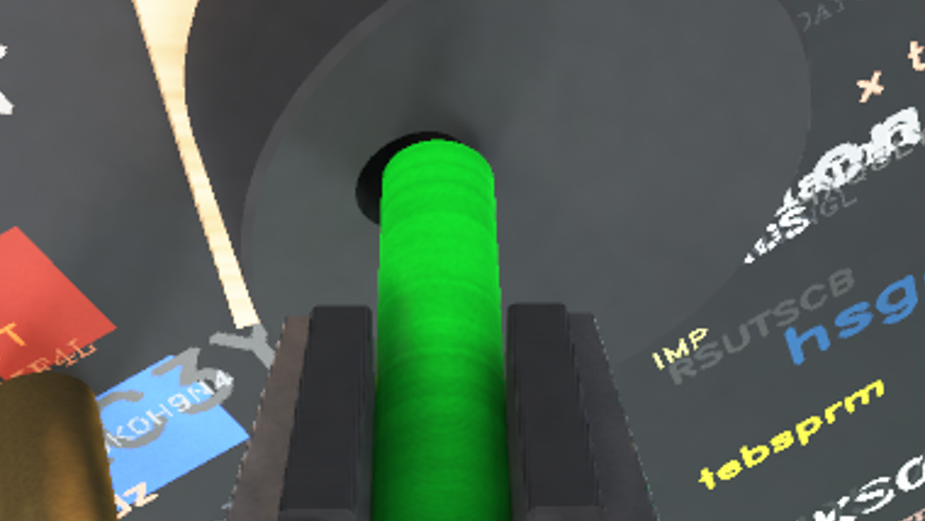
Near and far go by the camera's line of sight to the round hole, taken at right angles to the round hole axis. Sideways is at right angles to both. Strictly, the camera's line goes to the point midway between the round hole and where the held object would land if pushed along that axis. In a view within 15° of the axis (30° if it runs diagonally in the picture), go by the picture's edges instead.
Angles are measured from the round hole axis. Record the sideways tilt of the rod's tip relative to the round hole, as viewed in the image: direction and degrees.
Right, 18°

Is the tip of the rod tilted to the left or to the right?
The tip is tilted to the right.

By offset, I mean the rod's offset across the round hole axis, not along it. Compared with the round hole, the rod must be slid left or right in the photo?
Left
